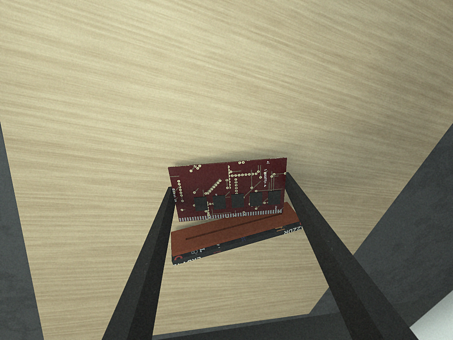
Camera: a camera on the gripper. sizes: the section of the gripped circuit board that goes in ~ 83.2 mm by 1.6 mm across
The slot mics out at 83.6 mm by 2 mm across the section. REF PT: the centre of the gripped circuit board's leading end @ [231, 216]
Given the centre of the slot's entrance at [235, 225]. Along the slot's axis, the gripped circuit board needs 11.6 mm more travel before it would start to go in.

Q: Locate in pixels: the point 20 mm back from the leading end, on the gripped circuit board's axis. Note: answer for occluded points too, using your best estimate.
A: [230, 196]
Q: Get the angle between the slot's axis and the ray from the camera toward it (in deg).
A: 43
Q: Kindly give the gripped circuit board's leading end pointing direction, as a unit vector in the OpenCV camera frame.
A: [0.06, 0.89, 0.45]
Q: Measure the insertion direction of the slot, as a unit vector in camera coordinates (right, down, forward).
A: [0.11, 0.84, 0.53]
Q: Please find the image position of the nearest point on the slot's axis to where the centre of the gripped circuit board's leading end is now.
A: [234, 215]
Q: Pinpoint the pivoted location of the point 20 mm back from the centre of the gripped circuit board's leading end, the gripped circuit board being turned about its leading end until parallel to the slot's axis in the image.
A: [228, 197]
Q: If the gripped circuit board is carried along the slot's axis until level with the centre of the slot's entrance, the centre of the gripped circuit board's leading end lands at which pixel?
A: [232, 227]
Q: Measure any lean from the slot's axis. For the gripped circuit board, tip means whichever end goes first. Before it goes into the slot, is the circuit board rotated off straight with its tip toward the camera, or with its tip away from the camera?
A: It's rotated with its tip toward the camera.
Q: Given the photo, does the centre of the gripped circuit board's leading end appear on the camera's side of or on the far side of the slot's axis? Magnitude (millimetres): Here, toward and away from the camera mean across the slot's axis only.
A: 0.8 mm to the camera's side
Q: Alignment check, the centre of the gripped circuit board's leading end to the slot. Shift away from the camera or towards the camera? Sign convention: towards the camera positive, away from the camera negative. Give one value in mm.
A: -0.8
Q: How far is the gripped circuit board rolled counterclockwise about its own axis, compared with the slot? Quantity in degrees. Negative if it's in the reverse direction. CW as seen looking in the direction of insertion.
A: -10
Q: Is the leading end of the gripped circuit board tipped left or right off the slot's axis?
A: left
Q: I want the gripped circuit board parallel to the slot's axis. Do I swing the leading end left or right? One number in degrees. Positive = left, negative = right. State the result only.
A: -3
